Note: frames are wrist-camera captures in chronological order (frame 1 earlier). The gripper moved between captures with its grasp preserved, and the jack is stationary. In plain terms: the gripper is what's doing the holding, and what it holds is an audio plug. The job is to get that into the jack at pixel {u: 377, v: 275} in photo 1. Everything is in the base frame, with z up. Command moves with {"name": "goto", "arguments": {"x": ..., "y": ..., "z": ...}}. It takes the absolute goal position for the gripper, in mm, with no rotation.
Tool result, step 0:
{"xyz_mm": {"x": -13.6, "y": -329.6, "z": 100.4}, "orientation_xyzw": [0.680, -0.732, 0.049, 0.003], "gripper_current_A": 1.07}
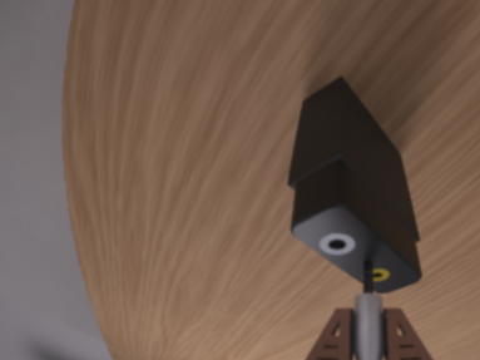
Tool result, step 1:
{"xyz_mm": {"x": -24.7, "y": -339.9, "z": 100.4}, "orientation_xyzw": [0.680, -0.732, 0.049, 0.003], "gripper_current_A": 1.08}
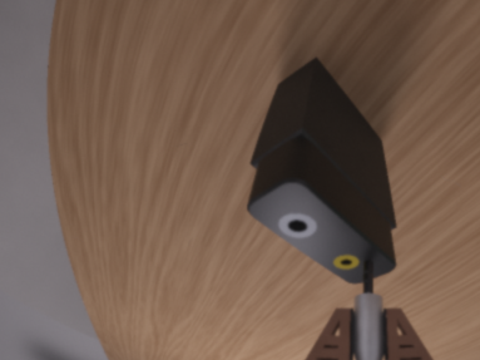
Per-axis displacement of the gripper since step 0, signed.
{"x": -11.1, "y": -10.3, "z": 0.0}
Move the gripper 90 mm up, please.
{"name": "goto", "arguments": {"x": -24.7, "y": -339.9, "z": 190.4}}
